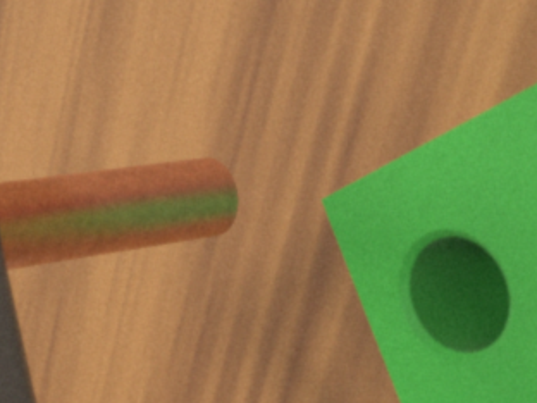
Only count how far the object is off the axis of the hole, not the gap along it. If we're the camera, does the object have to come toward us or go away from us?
toward us
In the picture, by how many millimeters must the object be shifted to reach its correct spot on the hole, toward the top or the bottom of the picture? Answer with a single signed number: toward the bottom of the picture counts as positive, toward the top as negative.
+15 mm
